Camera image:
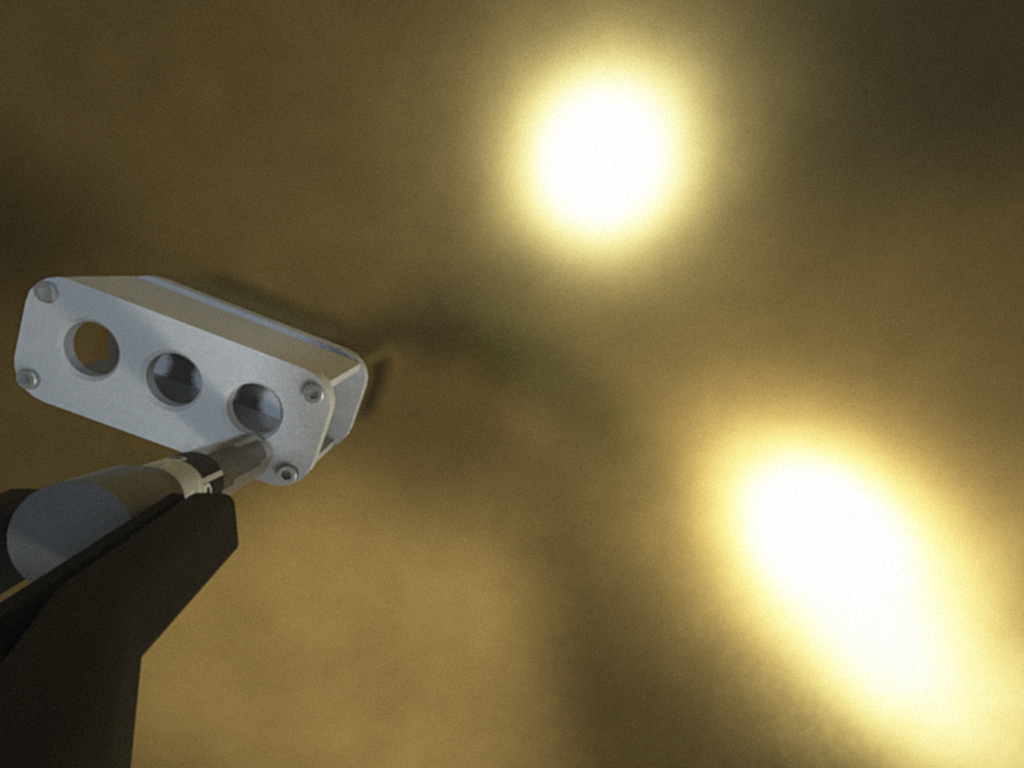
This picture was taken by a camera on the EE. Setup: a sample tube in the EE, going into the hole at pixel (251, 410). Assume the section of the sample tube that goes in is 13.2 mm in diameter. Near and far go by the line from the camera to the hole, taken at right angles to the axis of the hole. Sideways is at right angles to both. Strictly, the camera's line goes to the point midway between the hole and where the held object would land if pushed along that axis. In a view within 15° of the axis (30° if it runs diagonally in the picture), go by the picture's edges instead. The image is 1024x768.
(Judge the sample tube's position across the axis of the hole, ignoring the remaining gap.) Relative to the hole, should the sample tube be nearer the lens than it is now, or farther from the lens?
Nearer

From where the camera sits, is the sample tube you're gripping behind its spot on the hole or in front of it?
Behind

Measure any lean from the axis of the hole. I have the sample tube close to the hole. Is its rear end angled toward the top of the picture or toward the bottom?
Top

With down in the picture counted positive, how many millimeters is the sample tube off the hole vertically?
10.4 mm

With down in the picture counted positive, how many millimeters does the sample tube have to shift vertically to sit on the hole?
-10.4 mm

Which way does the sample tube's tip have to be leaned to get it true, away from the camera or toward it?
Toward

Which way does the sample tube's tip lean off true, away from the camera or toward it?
Away

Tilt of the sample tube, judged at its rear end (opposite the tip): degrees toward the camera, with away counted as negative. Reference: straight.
15°
